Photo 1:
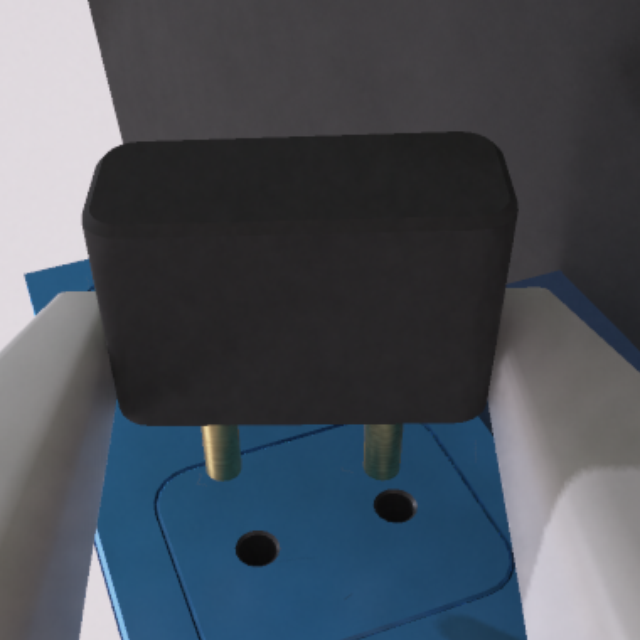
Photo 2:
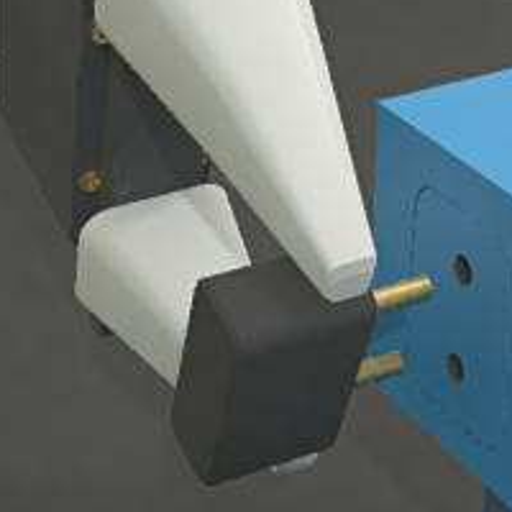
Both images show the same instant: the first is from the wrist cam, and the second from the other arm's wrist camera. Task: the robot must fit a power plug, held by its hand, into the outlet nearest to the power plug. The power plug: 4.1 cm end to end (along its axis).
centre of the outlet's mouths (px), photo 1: (327, 526)
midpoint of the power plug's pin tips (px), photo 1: (302, 469)
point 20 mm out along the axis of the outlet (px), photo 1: (329, 418)
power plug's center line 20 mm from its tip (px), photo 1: (299, 346)
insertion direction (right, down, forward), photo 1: [0.05, 0.73, 0.68]
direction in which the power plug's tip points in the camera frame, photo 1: [0.06, 0.73, 0.68]
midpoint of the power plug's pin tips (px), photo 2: (413, 325)
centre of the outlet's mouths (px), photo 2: (458, 320)
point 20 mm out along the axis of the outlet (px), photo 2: (360, 350)
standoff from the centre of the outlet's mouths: 10 mm
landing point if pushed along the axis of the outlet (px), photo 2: (464, 310)
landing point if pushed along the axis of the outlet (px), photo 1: (302, 523)
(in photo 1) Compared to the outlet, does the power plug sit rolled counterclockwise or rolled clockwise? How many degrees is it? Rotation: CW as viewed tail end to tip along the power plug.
21 degrees clockwise
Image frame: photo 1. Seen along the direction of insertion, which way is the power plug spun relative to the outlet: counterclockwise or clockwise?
It's spun clockwise.
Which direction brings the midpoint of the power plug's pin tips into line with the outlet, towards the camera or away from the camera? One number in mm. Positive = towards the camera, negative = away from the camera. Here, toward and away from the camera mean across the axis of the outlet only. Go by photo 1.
0
